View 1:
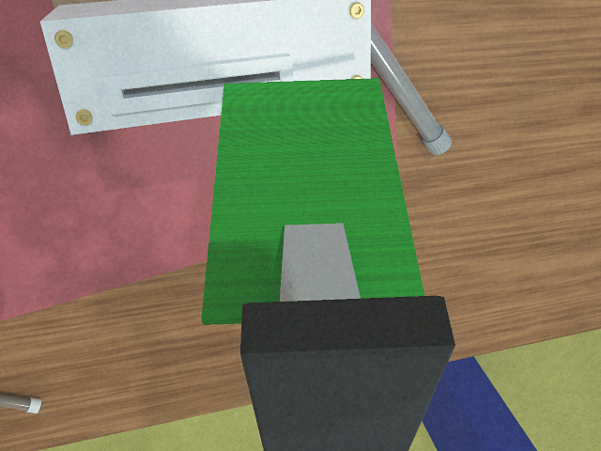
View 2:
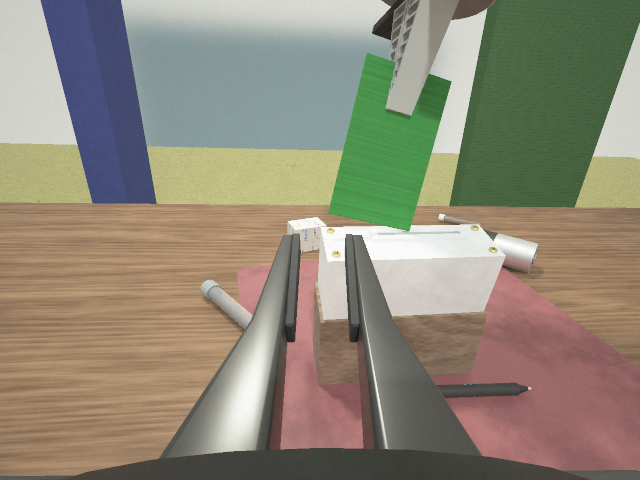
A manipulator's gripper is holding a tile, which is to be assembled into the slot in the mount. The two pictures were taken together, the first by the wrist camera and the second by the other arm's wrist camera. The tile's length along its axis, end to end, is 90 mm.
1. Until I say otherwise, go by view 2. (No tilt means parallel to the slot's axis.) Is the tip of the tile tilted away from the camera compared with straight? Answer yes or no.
no
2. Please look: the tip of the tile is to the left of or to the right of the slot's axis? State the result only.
left
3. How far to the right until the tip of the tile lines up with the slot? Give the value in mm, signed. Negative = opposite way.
31
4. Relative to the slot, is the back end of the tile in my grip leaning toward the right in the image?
Yes
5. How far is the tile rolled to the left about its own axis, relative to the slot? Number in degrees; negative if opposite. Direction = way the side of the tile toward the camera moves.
-1.2
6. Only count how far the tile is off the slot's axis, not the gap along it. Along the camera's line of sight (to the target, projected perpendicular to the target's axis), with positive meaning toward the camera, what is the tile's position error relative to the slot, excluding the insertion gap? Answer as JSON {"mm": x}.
{"mm": 10}
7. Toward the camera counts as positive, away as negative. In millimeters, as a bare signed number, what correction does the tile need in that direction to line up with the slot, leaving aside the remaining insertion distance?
-10
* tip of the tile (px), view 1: (301, 83)
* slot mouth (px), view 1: (203, 84)
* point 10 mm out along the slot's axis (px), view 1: (206, 92)
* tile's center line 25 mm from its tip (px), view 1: (304, 132)
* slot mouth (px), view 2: (419, 232)
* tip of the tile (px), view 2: (369, 222)
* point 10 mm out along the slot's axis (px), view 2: (422, 218)
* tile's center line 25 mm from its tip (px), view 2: (380, 181)
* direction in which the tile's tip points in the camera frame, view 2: [-0.23, 0.96, 0.17]
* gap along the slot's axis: 7 mm
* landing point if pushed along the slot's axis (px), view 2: (368, 232)
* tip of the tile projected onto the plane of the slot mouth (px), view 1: (296, 78)
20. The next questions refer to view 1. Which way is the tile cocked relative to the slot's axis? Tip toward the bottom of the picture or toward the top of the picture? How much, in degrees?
22.6 deg up
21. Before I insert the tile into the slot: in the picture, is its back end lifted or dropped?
Dropped
